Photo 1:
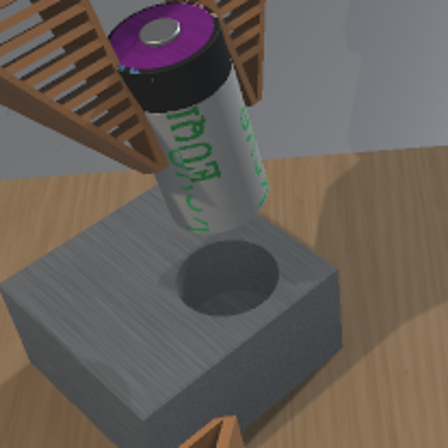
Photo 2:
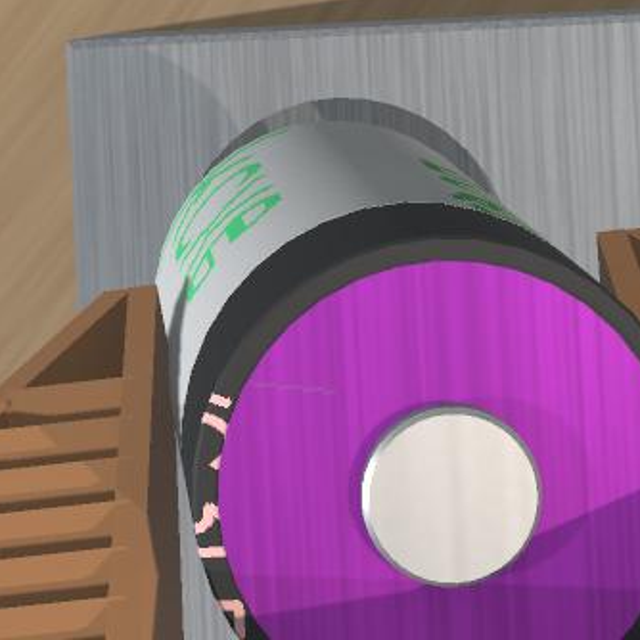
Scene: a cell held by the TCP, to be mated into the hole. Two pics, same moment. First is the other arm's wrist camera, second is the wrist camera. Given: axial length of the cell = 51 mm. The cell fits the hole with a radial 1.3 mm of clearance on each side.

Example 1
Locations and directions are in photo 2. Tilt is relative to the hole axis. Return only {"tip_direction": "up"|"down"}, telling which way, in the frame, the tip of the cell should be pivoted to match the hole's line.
{"tip_direction": "down"}
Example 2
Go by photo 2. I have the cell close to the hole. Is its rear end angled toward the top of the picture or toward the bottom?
Bottom
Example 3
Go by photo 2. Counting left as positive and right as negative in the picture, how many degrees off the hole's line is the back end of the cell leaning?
-7°
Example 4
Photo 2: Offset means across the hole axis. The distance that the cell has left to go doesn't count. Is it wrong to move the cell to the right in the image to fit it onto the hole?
No
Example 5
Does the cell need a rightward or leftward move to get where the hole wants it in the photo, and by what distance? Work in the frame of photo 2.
Rightward, 1.0 mm
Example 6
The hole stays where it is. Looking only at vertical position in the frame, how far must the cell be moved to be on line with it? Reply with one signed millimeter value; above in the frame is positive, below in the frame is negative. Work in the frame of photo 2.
-1.2 mm
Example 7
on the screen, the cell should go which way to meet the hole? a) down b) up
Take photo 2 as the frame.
a
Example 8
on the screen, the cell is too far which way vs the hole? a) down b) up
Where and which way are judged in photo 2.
b
